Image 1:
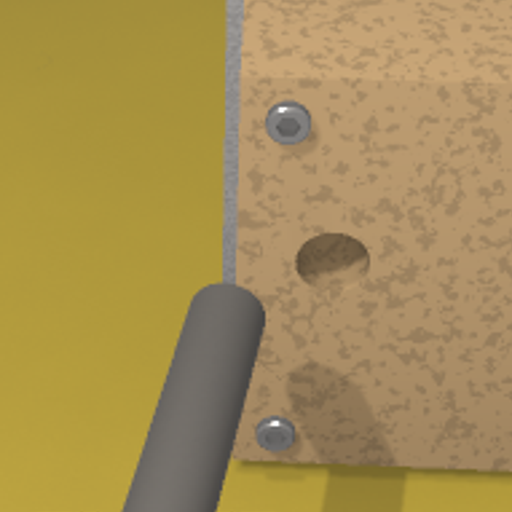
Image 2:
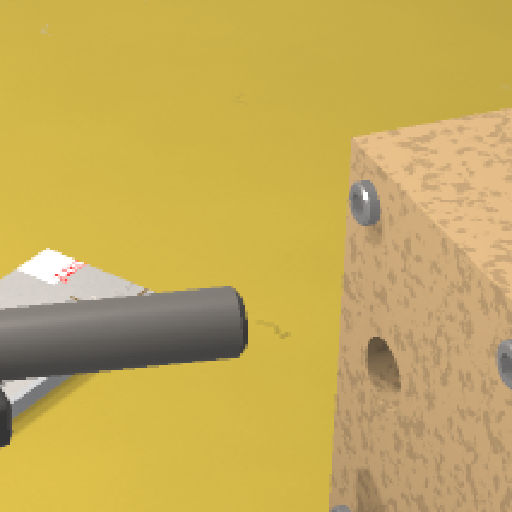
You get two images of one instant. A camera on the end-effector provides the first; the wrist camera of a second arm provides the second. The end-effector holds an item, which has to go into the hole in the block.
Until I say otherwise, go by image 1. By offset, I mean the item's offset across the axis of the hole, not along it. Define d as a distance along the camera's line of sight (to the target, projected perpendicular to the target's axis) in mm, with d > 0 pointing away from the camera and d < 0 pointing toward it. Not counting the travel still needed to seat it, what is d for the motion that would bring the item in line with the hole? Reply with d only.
2.9

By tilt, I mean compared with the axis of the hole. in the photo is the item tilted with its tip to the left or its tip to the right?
right

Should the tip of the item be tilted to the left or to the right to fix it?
The tip should be tilted to the left.

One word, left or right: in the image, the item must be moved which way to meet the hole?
right

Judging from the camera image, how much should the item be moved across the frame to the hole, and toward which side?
11.9 mm toward the right

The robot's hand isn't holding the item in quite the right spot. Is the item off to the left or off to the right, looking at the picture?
It's off to the left.
